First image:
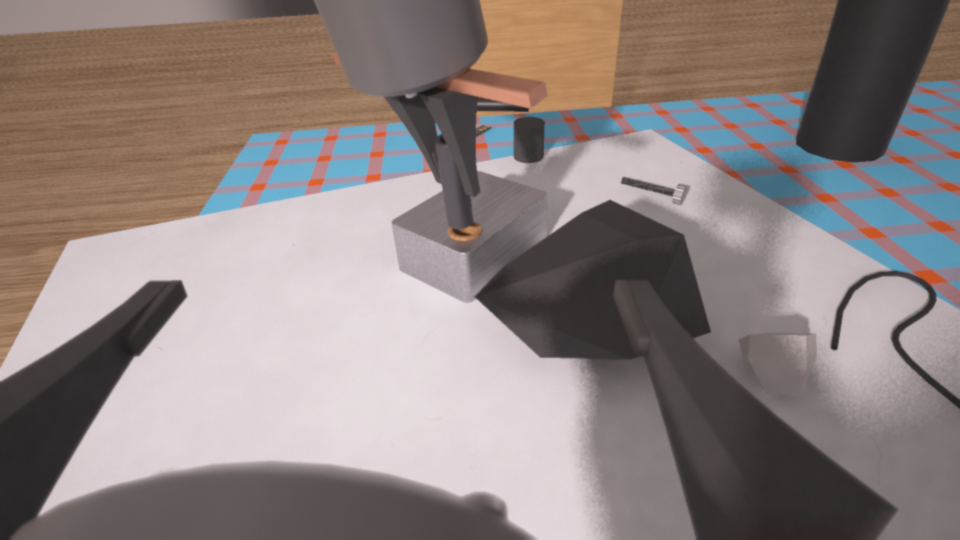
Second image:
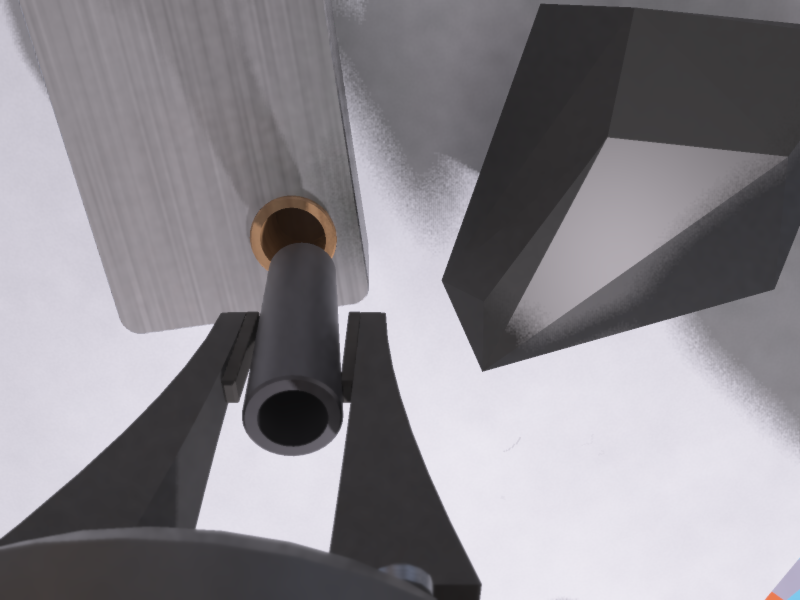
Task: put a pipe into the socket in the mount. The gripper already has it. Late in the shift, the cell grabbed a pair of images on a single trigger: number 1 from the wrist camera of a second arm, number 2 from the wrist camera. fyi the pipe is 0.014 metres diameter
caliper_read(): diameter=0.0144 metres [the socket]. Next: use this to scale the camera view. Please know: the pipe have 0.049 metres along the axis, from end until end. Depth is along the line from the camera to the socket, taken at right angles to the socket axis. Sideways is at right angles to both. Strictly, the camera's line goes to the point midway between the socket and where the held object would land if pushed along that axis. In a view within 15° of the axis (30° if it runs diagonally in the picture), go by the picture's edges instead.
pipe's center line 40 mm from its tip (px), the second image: [295, 382]

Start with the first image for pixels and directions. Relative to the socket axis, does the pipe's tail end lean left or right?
left
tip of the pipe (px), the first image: [460, 220]

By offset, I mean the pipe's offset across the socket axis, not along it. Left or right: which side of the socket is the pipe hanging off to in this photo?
left

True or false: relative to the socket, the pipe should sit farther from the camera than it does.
True

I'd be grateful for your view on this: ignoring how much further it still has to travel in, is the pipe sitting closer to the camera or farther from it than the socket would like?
closer
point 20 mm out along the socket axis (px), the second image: [281, 267]
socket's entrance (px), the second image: [293, 239]

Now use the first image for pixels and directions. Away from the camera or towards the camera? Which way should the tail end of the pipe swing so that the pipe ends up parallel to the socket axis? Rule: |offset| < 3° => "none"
away

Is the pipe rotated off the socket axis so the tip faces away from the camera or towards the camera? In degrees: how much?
away, 7°
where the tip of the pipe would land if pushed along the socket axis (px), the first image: [461, 234]
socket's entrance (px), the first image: [464, 229]
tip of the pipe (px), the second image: [302, 273]
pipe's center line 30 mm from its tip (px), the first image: [454, 172]
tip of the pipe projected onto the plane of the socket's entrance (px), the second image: [306, 261]

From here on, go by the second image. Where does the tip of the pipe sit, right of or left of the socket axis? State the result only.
right

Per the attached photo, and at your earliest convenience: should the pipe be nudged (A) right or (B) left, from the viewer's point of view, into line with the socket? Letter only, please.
B

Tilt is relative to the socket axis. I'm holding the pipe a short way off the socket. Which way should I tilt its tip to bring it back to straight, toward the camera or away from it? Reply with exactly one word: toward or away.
away
